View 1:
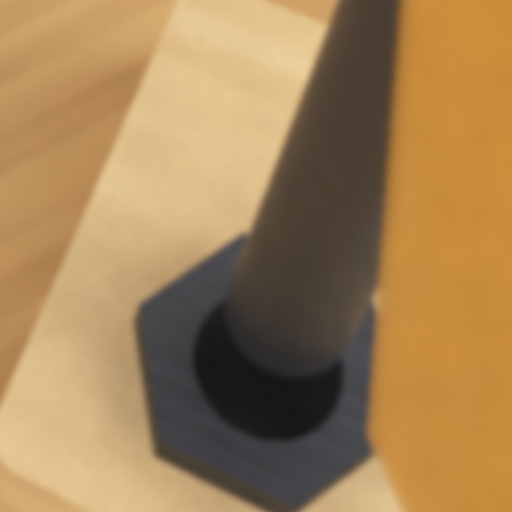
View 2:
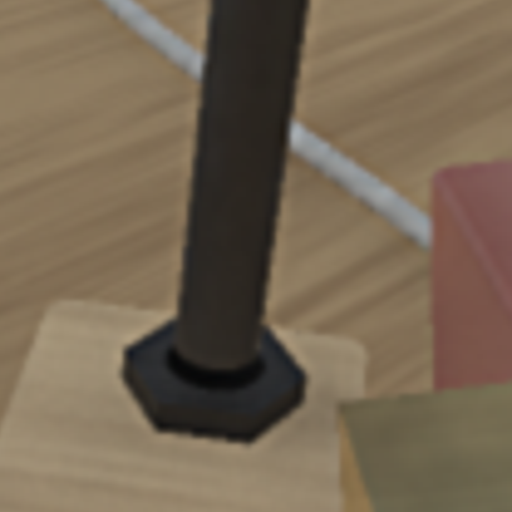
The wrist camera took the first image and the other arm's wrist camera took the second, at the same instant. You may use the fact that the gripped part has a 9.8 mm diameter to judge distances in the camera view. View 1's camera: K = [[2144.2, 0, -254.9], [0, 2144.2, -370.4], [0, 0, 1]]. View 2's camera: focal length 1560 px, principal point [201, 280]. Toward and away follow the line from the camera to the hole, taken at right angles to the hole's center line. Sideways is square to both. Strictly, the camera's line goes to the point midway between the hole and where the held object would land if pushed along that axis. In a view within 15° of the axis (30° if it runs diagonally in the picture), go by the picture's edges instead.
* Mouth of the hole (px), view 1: [268, 364]
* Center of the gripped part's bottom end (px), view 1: [288, 314]
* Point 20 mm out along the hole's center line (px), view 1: [313, 278]
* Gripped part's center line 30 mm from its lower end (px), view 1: [363, 149]
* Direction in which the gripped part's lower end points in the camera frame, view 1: [0.03, 0.62, 0.79]
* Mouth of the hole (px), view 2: [215, 361]
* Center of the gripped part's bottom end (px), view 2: [216, 343]
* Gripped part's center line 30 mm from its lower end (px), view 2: [246, 105]
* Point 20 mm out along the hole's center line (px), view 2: [231, 210]
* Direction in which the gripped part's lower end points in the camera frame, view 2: [-0.10, 0.83, 0.55]
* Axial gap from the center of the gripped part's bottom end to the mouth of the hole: 4 mm
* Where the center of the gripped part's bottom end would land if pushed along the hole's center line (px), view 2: [213, 375]
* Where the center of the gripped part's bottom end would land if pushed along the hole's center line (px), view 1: [278, 332]
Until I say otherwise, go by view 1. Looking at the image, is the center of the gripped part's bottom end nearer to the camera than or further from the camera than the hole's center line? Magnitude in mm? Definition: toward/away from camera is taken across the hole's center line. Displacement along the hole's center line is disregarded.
Further, 3 mm
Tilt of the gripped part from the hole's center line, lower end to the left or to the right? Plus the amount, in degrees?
Right, 1°
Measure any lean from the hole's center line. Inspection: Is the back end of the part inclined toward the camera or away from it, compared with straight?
The back end is inclined 2° away from the camera.
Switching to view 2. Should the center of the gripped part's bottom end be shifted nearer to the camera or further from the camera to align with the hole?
Further
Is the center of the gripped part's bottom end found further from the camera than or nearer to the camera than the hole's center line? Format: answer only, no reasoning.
Nearer
